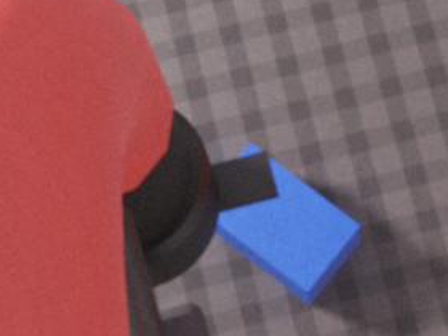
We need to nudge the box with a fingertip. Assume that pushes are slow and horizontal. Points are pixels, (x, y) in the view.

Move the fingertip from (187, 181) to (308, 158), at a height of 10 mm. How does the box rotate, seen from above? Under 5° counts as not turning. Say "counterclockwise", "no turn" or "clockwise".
clockwise

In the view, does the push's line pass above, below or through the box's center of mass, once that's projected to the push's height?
Above it
